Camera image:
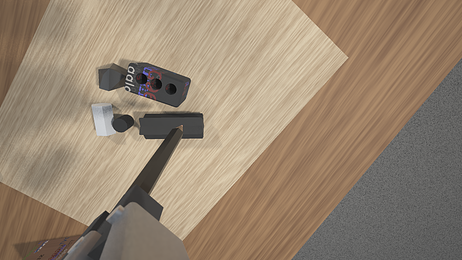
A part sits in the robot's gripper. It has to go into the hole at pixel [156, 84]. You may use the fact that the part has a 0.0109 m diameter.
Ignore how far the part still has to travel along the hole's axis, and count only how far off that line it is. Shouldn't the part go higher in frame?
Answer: Yes
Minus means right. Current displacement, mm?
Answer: -28.4 mm
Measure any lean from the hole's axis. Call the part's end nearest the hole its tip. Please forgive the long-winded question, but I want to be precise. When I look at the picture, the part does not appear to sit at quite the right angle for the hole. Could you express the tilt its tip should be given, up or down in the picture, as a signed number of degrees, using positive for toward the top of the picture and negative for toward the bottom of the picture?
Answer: -4°
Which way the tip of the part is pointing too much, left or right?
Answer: It points too much to the right.
